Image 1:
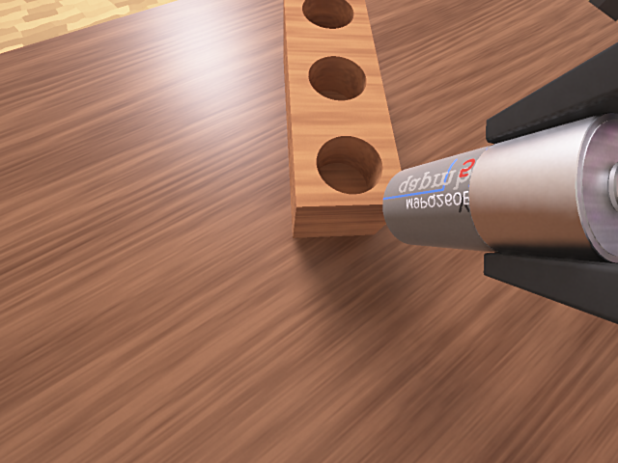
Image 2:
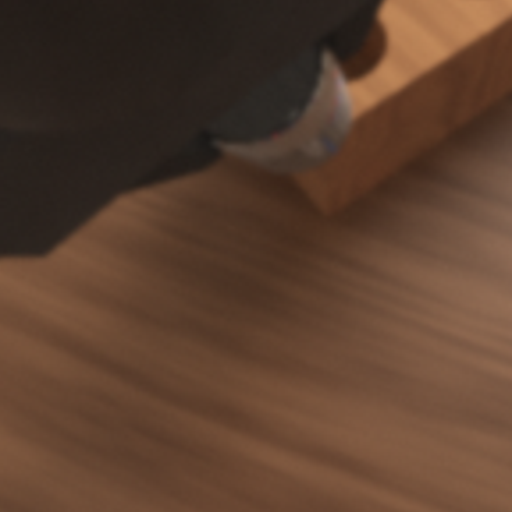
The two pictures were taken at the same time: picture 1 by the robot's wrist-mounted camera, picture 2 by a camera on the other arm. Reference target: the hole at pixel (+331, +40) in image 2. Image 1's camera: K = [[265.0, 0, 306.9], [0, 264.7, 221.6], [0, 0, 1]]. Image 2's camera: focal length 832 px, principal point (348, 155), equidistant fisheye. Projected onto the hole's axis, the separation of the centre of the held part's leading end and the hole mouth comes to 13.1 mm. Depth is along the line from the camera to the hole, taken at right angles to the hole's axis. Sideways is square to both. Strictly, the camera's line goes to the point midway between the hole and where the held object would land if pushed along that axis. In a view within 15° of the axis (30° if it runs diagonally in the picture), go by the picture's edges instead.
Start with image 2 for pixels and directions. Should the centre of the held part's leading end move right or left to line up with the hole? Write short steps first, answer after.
Tip at (290, 112), hole at (331, 40)
Gap along the axis ≈ 13.1 mm
Pushed straight in, it lands at (293, 138)
Its miss has a component of 43.8 px left
Scale that way ≈ 3.42 px/mm
Offset = 43.8 / 3.42 = 12.8 mm
So: right
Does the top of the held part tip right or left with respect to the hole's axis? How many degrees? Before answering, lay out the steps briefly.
Tip at (290, 112)
30 mm back along its center line: (270, 92)
If it were straight, that would be at (283, 44)
The difference has a component of 15.5 px left
At about 4.25 px/mm, that's 15.5 / 4.25 = 3.6 mm
Its top leans asin(3.6 / 30) = 7° that way, so its tip points right
So: left, 7°
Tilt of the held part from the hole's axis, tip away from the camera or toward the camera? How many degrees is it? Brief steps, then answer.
Tip at (290, 112)
30 mm back along its center line: (270, 92)
If it were straight, that would be at (283, 44)
The difference has a component of 40.5 px toward the camera
At about 3.38 px/mm, that's 40.5 / 3.38 = 12.0 mm
Its top leans asin(12.0 / 30) = 24° that way, so its tip points away from the camera
So: away, 24°
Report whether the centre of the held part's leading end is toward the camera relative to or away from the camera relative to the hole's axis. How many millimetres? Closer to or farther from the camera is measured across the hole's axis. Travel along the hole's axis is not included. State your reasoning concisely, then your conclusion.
Image 2: tip at (290, 112), hole at (331, 40)
Image 1: tip at (413, 206), hole at (349, 163)
Let g be the gap along the axis, d the offset away from image 2's camera, and s the offset to the right in image 2
s ≈ -12.8 mm
In image 2 it looks -19.3 mm out along the axis: 0.62 g + 0.78 d + 0.03 s = -19.3
In image 1 it looks 32.7 mm across the axis (right is positive): -0.99 d + 0.12 s = 32.7
Solving: g = 13.0 mm, d = -34.6 mm
So: toward, 34.6 mm
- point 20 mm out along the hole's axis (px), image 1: (360, 138)
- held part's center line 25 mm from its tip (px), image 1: (467, 201)
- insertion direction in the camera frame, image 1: [-0.09, 0.34, 0.94]
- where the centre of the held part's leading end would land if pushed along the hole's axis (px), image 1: (401, 217)
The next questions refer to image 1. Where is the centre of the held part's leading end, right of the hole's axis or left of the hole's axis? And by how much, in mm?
right, 35.6 mm
